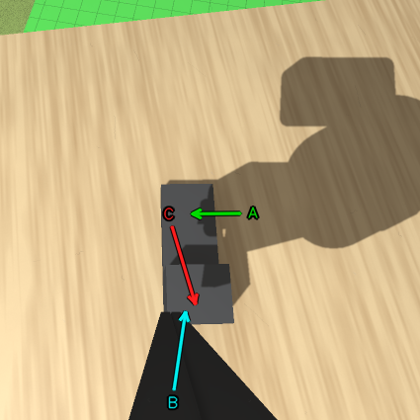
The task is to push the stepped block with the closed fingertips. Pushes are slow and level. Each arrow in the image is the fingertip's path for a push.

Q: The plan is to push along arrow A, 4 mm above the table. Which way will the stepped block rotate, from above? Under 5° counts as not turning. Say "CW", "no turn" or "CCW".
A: CCW
